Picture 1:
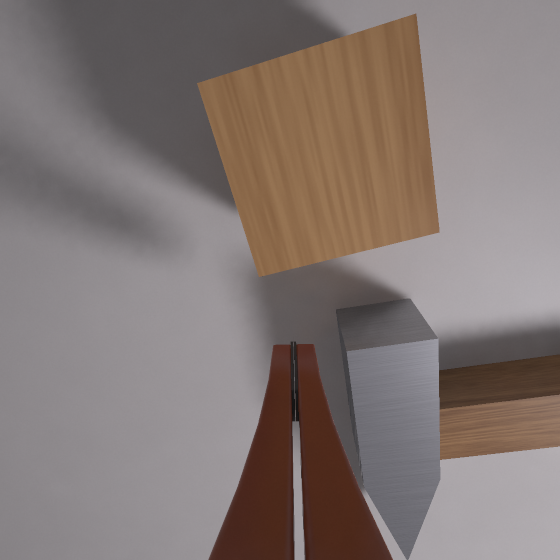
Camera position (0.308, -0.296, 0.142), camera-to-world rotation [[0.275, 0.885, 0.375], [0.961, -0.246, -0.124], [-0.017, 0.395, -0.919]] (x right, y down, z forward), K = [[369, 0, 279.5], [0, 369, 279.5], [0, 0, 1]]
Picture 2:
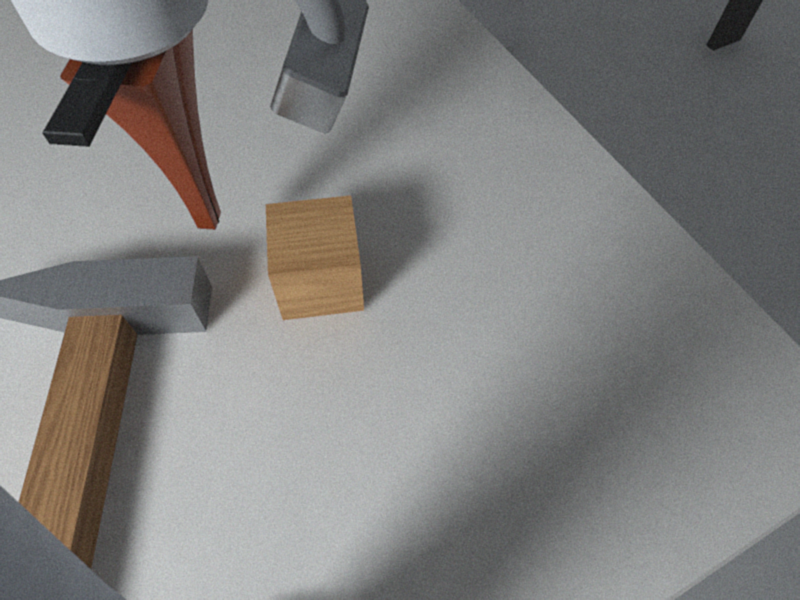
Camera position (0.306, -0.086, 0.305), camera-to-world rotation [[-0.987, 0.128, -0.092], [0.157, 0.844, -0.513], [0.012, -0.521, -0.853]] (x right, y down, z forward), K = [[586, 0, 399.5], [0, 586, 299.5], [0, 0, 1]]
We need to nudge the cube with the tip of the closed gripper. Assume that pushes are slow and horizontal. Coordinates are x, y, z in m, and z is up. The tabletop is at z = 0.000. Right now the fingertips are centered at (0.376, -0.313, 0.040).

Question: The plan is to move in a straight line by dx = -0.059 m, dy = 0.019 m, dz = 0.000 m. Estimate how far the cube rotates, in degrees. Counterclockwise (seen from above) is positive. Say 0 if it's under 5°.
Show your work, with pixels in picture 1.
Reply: The push goes from (293, 355) to (307, 158).
In picture 1, it goes mostly up.
The center of mass is at (318, 154). Projected to the push's height, it's at (323, 159).
The push's line passes left of the center of mass.
Pushing up, left of the center of mass, turns it clockwise.
Answer: -19
